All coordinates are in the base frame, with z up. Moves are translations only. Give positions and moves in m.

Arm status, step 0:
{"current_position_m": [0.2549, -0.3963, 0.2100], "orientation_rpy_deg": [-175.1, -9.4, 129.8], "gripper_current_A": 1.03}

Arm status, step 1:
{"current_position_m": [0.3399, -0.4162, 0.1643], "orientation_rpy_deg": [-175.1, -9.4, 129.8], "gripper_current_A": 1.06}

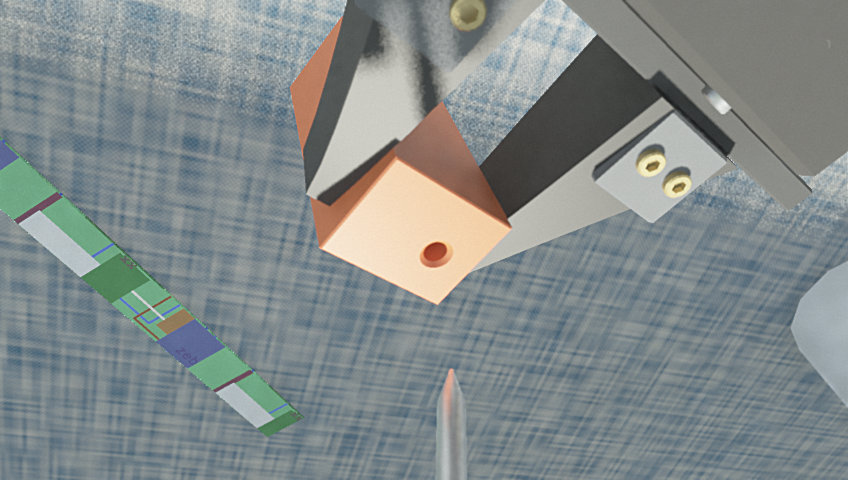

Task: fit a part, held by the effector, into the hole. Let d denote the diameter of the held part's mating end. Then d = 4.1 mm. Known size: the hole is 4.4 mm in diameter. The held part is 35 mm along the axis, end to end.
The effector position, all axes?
[0.3399, -0.4162, 0.1643]
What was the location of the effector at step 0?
[0.2549, -0.3963, 0.2100]
